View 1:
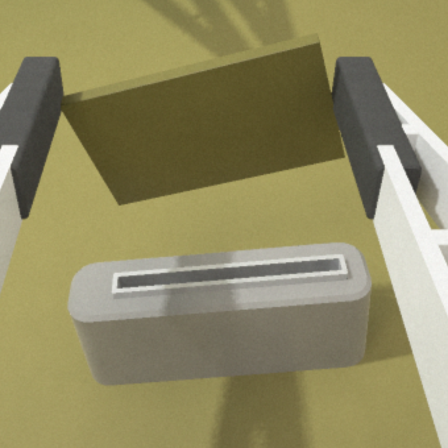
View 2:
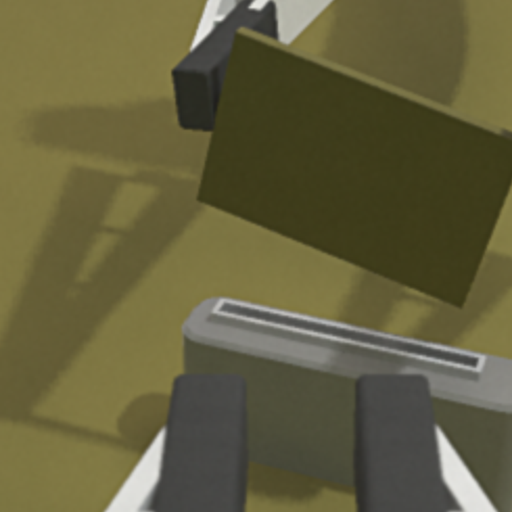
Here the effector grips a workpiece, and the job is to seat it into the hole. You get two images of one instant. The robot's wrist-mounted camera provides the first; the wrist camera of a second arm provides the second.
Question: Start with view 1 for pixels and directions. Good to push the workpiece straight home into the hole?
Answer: Not yet. Tilt the workpiece's top 11 degrees to the right and 4 degrees away from the viewer, pivoting on its bottom. Move the workpiece 2.9 mm to the left and 10.3 mm toward the viewer. Then slide it straight in.
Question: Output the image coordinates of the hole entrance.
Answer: [228, 273]
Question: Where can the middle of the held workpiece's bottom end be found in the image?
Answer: [228, 177]
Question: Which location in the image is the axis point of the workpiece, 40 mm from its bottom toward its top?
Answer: [186, 74]
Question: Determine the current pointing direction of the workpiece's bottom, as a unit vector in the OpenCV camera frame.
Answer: [0.29, 0.73, 0.62]
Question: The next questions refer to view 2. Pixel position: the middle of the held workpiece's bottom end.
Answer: [329, 251]
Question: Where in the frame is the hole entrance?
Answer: [346, 333]
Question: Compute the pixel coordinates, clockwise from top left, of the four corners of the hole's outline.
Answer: [224, 302], [479, 358], [476, 367], [218, 310]
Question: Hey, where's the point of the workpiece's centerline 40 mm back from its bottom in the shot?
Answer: [379, 89]
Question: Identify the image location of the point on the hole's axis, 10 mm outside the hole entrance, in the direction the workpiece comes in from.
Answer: [349, 300]
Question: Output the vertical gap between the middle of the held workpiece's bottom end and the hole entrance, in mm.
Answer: 28.8 mm
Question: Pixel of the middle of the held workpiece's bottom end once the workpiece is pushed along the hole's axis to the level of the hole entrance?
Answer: [323, 354]
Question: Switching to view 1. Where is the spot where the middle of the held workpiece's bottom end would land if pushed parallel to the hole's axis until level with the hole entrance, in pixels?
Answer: [234, 245]
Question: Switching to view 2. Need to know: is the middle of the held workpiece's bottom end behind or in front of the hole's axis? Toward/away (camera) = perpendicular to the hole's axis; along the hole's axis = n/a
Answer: in front
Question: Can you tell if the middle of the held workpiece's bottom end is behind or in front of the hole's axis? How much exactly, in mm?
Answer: in front, 9.3 mm
